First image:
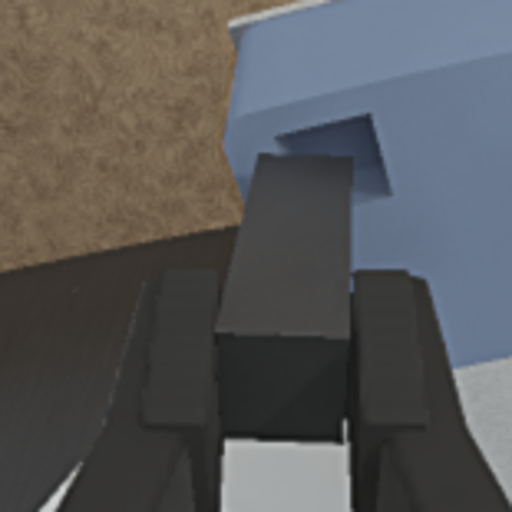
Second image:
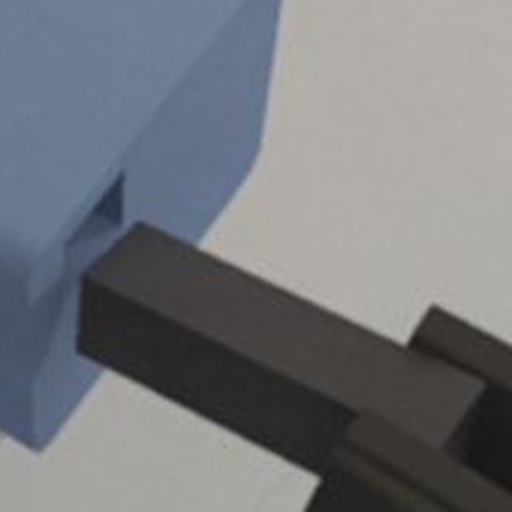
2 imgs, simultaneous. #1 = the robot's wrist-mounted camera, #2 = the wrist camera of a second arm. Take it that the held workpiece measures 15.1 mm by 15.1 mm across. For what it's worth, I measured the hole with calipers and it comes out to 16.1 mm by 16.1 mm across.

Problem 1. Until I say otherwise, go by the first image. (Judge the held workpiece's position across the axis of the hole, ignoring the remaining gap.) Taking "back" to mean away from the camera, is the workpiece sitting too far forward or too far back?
too far back
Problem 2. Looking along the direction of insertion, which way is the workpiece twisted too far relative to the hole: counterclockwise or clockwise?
clockwise
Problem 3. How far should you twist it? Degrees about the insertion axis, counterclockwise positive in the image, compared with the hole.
+16
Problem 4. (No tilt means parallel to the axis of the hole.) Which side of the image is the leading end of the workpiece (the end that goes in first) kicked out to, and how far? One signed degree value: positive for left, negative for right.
-2°
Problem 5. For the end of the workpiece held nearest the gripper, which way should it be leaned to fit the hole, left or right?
right
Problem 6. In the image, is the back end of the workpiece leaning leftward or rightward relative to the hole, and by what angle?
Leftward, 2°
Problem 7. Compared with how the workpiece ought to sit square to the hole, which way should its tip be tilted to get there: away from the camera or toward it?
Toward it
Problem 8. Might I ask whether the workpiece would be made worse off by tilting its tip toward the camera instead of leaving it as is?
No
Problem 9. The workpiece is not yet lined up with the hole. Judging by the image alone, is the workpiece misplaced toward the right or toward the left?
Toward the left
